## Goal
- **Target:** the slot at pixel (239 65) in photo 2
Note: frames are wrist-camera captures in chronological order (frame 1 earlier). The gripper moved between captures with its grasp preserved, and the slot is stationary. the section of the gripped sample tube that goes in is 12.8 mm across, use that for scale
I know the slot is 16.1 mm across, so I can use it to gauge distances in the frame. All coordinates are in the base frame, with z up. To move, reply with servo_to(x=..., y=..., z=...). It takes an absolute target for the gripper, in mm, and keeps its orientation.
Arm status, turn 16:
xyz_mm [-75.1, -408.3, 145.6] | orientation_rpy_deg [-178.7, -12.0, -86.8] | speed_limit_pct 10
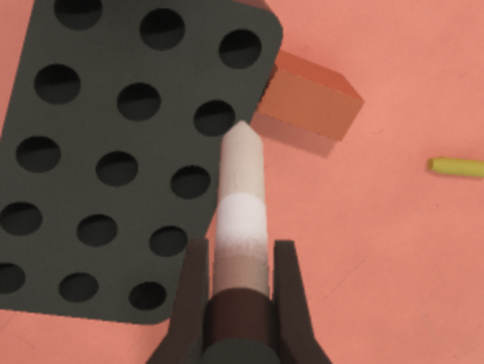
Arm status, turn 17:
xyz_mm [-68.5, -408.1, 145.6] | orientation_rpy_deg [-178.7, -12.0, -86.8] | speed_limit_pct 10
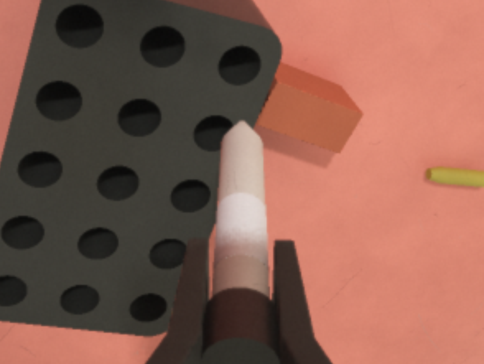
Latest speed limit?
10%
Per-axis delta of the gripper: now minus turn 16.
[6.6, 0.2, 0.0]
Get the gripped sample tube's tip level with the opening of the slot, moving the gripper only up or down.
servo_to(x=-68.5, y=-408.1, z=119.8)
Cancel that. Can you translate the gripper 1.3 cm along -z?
servo_to(x=-68.5, y=-408.1, z=132.6)
